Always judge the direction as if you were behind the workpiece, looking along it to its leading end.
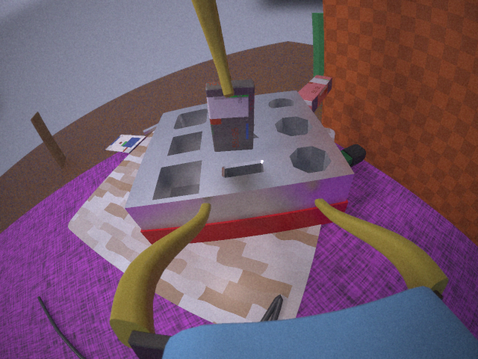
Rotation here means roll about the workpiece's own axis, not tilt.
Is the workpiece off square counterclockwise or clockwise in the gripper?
counterclockwise
